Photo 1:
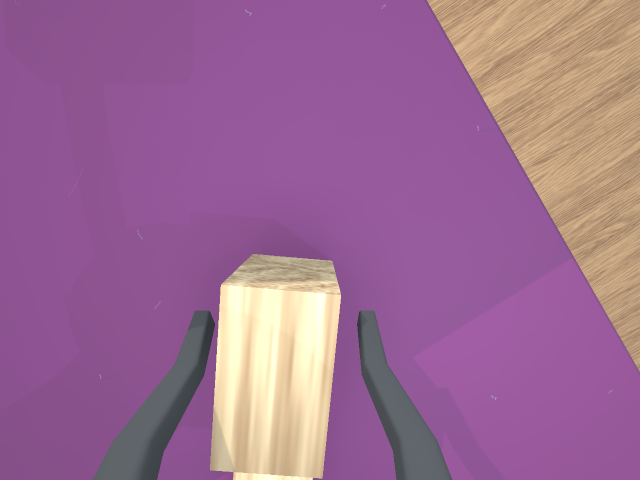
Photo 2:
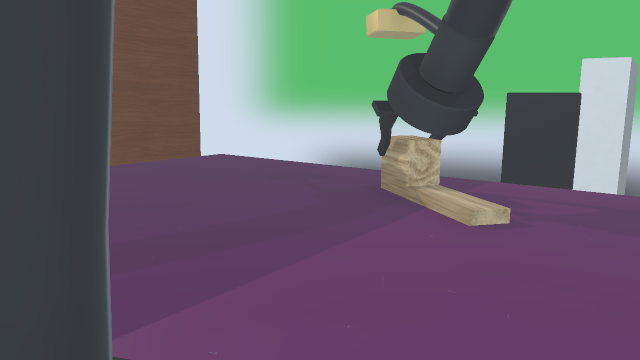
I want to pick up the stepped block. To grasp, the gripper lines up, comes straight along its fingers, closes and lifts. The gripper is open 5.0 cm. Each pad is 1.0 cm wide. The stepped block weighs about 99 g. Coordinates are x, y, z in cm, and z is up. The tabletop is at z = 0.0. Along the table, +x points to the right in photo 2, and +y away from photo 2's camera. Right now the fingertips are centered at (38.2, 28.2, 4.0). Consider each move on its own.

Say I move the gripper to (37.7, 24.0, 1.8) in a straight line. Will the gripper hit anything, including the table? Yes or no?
Yes

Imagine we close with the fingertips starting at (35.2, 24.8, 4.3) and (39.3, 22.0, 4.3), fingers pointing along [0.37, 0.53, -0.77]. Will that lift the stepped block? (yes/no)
no

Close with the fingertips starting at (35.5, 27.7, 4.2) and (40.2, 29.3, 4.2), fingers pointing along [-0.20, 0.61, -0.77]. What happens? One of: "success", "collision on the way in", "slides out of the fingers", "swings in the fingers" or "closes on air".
success

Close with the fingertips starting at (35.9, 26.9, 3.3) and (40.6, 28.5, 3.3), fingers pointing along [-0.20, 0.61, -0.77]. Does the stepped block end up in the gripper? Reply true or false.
true

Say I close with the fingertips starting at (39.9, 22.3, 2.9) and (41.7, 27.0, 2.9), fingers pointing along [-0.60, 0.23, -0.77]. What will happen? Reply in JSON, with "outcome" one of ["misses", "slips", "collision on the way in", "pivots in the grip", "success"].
{"outcome": "slips"}

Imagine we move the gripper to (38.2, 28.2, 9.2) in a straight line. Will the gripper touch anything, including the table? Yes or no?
No

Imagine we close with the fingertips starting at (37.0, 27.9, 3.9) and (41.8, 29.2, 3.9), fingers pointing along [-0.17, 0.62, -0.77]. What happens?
A finger hits the stepped block on the way in.

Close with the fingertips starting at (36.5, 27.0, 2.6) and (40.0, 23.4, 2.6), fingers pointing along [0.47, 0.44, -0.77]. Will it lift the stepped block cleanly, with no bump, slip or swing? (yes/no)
no

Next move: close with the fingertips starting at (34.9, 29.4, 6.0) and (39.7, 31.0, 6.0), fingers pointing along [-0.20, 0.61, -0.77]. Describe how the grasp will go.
The fingers miss it, and close on air.

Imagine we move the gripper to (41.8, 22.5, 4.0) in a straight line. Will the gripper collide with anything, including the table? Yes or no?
Yes
